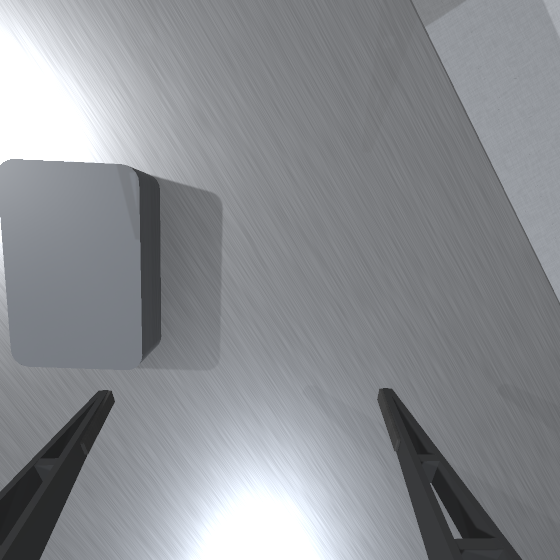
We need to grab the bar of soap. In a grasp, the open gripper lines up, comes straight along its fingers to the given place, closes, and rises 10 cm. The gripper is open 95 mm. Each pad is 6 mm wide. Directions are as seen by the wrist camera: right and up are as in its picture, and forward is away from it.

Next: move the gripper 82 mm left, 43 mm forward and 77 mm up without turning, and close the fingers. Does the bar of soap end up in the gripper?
Yes.

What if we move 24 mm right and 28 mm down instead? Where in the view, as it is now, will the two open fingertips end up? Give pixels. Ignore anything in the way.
(181, 474) and (445, 471)

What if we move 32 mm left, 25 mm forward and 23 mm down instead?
(67, 430) and (288, 428)

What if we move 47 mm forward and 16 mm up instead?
(159, 330) and (351, 329)
